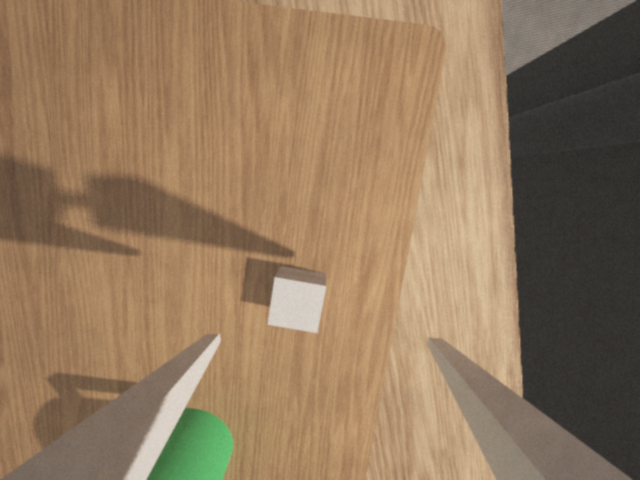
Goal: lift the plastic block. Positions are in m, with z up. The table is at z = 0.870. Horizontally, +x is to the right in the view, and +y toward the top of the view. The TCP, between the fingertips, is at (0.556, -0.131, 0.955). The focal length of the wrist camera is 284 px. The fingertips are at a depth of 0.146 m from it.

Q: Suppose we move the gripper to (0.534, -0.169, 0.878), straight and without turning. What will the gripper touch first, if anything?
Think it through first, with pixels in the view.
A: Path of the gripper's tip: (323, 339) to (296, 330)
Height above the table: 0.085 m to 0.008 m
Nothing is in the way.
Answer: Nothing

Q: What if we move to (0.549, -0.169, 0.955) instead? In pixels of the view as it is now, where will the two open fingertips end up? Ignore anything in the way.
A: (211, 401) and (408, 405)

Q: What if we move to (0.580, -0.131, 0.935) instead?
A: (272, 320) and (456, 323)

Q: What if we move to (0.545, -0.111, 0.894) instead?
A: (232, 265) and (383, 267)

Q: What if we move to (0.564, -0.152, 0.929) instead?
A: (249, 346) and (422, 350)
